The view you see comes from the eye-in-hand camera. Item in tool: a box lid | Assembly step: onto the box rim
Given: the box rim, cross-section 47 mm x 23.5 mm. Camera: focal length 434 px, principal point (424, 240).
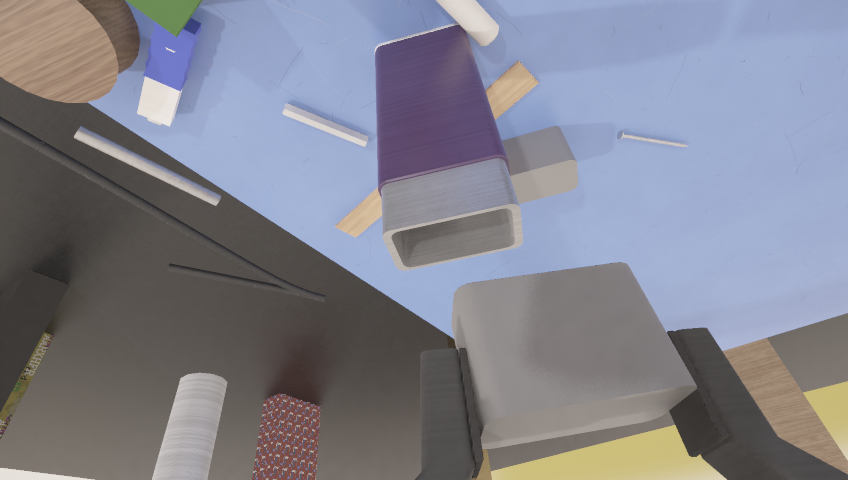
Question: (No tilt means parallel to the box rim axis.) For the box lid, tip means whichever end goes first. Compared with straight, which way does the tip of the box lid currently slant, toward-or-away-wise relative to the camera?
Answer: Toward the camera
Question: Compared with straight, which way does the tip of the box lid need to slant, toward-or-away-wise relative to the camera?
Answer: Away from the camera
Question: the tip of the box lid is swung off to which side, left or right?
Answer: left
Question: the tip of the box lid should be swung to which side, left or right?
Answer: right
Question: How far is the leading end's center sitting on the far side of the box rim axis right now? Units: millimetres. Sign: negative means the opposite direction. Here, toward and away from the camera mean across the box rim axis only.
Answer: -2.9
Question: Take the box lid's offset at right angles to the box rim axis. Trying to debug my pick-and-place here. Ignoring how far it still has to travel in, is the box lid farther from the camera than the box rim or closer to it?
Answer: Closer
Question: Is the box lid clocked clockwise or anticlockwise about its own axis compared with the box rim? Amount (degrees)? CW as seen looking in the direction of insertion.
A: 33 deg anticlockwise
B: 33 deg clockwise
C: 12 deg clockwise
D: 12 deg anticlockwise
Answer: C
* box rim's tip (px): (454, 239)
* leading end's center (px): (536, 297)
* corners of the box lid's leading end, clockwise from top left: (454, 284), (633, 259), (603, 309), (450, 331)
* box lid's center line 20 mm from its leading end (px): (560, 362)
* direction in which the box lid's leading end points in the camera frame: [-0.16, -0.76, 0.63]
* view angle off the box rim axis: 50 deg
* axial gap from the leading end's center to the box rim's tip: 30.9 mm
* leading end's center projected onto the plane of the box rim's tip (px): (513, 220)
